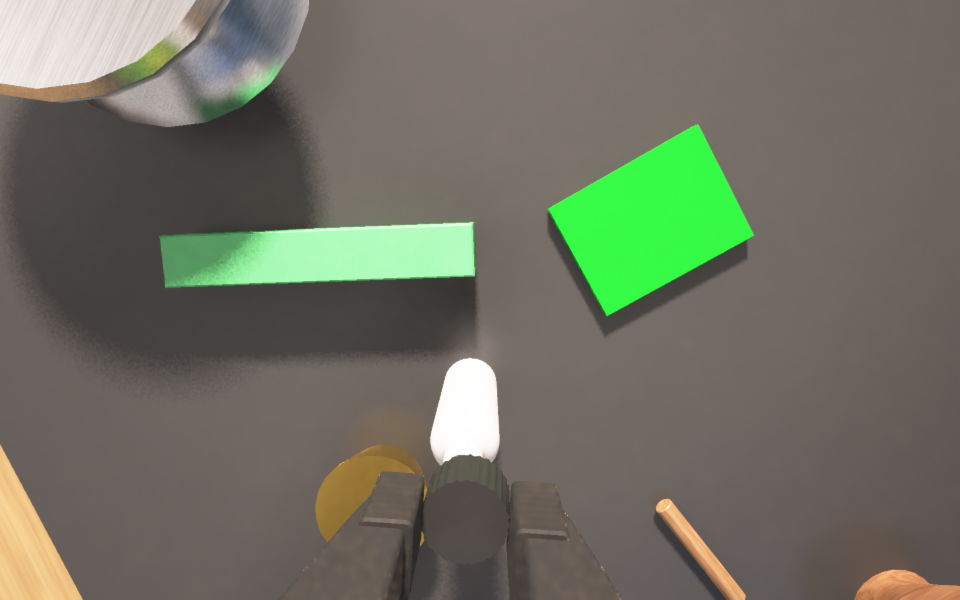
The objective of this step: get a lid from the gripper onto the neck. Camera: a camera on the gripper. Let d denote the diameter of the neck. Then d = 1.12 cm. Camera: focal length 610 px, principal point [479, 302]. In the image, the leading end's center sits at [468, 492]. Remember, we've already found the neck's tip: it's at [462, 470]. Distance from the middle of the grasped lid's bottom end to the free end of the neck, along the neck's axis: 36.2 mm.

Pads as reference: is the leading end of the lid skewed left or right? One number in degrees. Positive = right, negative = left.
2
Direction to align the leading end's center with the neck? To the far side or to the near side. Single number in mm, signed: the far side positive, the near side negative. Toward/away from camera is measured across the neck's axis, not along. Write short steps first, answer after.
Leading end at [468, 492], neck at [462, 470]
Gap along the axis ≈ 36.2 mm
Pushed straight on, it lands at [472, 432]
Its miss has a component of 38.1 px to the near side
Scale that way ≈ 3.45 px/mm
Offset = 38.1 / 3.45 = 11.0 mm
=> 11.0
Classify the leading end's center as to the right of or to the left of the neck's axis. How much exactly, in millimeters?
right, 2.1 mm
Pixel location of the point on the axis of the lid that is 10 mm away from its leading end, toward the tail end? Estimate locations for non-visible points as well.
[465, 515]
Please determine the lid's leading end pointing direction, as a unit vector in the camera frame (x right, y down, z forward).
[0.04, -0.15, 0.99]
